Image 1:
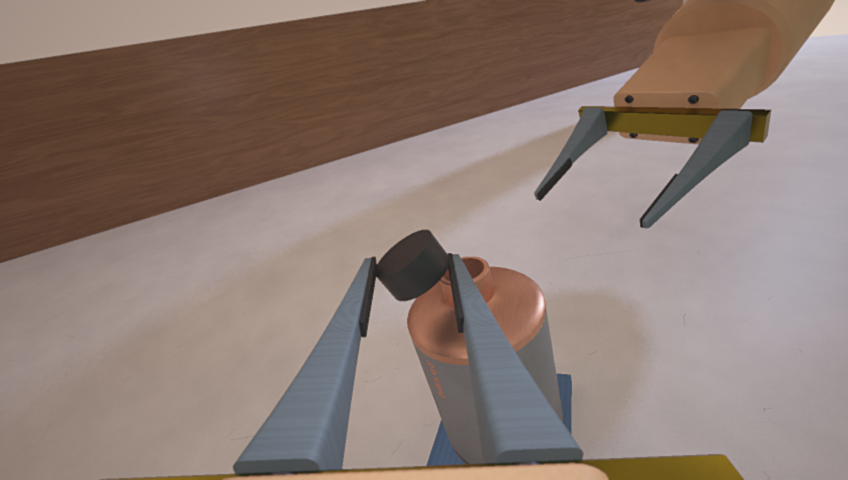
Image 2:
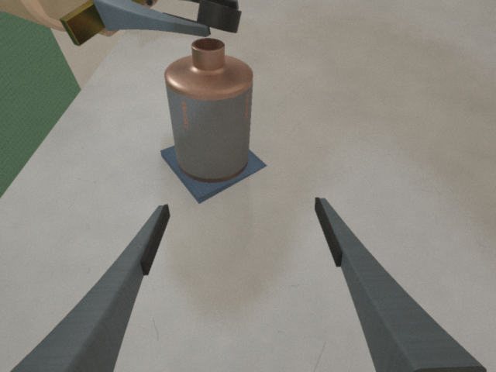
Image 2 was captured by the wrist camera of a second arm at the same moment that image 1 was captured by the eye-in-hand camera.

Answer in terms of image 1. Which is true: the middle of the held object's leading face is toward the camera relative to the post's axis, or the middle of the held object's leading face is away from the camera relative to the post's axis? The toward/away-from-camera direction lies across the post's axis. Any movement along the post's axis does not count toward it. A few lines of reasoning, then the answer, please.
Image 1: leading end at (421, 276), post at (463, 269)
Image 2: leading end at (217, 27), post at (208, 44)
Let g be the gap along the axis, d the offset away from image 1's camera, and s the offset to the right in image 1
s ≈ -14.8 mm
In image 1 it looks 1.2 mm out along the axis: 0.85 g + 0.53 d + 0.04 s = 1.2
In image 2 it looks 5.6 mm across the axis (right is positive): 0.83 d - 0.56 s = 5.6
Solving: g = 4.1 mm, d = -3.2 mm
=> Toward
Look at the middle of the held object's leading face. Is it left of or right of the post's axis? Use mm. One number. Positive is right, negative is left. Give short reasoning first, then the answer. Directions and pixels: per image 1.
Leading end at (421, 276), post at (463, 269)
Gap along the axis ≈ 4.1 mm
Pushed straight on, it lands at (424, 285)
Its miss has a component of 41.5 px left
Scale that way ≈ 2.8 px/mm
Offset = 41.5 / 2.8 = 14.8 mm
=> -14.8
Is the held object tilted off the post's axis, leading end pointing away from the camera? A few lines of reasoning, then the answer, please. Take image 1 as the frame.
Leading end at (421, 276)
10 mm back along its center line: (404, 255)
If it were straight, that would be at (413, 252)
The difference has a component of 0.9 px away from the camera
At about 1.37 px/mm, that's 0.9 / 1.37 = 0.7 mm
Its tail end leans asin(0.7 / 10) = 4° that way, so its leading end points toward the camera
=> No
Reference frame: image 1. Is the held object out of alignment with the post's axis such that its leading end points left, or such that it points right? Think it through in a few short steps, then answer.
Leading end at (421, 276)
10 mm back along its center line: (404, 255)
If it were straight, that would be at (413, 252)
The difference has a component of 9.7 px left
At about 2.95 px/mm, that's 9.7 / 2.95 = 3.3 mm
Its tail end leans asin(3.3 / 10) = 19° that way, so its leading end points right
=> Right
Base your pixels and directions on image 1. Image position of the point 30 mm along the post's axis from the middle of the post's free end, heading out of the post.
(443, 193)
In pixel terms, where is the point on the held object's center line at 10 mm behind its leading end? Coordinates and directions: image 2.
(220, 8)
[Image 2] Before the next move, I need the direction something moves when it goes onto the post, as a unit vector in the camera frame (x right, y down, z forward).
[-0.04, 0.70, 0.71]
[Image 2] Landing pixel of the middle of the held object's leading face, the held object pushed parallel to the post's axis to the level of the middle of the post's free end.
(217, 34)
